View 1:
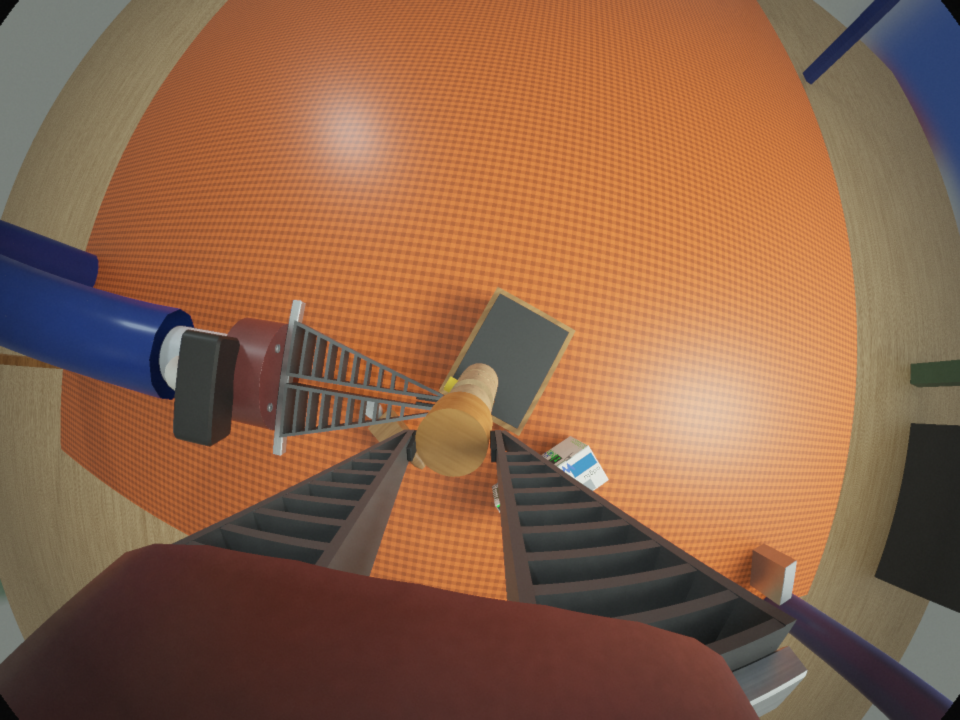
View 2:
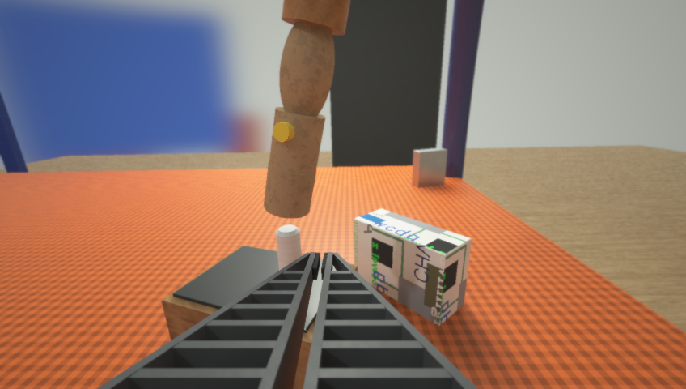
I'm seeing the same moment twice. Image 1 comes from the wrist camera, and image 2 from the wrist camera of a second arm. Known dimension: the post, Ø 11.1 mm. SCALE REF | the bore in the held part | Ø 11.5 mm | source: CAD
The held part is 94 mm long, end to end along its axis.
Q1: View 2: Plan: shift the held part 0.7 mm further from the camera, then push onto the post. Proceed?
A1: No. That move goes the wrong way. Tilt the held part's rear end 12° to the left and 7° further from the camera, pivoting on its leading end. Shift the held part 0.7 mm nearer to the camera. Then push it straight on.
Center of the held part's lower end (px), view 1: (479,381)
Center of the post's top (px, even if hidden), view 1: (477,381)
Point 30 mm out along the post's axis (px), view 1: (478,380)
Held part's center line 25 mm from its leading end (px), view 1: (474,391)
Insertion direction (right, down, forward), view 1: [-0.02, 0.07, 1.00]
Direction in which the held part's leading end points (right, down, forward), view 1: [0.09, -0.14, 0.99]
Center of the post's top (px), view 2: (287,228)
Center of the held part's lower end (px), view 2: (286,207)
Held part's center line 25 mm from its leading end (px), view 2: (294,154)
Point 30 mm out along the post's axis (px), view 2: (282,163)
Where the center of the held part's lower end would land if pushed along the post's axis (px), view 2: (288,227)
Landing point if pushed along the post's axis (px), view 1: (479,381)
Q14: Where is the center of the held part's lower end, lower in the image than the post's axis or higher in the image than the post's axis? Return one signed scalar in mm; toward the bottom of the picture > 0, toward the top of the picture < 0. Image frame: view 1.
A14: 0.4
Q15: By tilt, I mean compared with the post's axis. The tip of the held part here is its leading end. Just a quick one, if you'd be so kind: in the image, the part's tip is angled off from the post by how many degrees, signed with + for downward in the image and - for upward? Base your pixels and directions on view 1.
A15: -12°
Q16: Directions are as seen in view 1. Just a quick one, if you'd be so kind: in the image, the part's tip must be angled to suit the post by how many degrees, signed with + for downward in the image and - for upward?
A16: +12°
